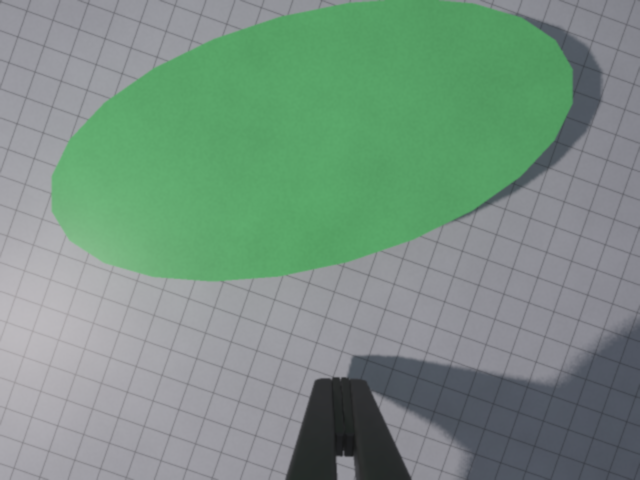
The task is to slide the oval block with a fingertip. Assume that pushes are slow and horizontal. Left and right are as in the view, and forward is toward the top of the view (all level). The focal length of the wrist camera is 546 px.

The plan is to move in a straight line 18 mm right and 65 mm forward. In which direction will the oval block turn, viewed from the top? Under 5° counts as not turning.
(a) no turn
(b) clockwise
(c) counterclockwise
c

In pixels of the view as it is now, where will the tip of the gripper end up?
[401, 161]

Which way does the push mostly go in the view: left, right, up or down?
up

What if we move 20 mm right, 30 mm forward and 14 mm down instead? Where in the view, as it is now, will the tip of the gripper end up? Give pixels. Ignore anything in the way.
[400, 279]
